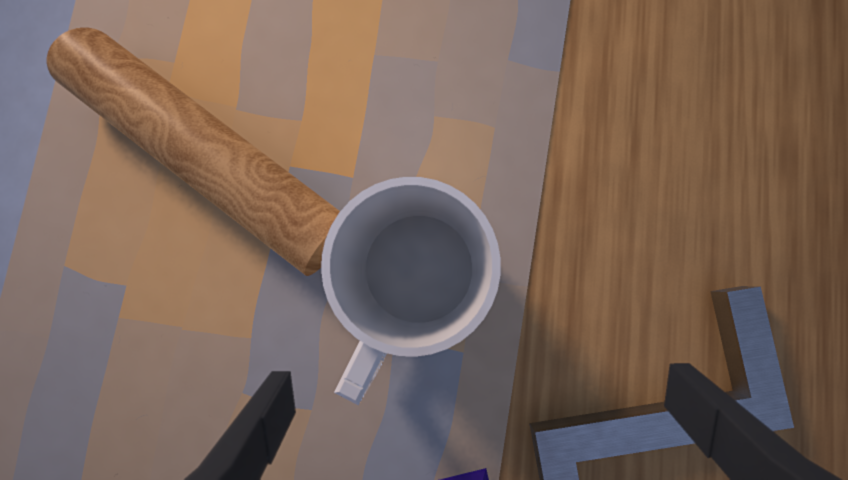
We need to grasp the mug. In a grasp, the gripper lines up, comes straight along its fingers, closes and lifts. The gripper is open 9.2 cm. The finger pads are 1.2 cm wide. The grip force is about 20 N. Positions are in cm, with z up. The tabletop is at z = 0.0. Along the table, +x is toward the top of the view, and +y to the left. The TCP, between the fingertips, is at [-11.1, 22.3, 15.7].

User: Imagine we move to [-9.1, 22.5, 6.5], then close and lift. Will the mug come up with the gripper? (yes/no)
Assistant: no

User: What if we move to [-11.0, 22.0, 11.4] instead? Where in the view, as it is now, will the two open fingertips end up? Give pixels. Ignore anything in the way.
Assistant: [345, 353] and [608, 348]

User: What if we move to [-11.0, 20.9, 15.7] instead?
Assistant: [349, 386] and [724, 379]
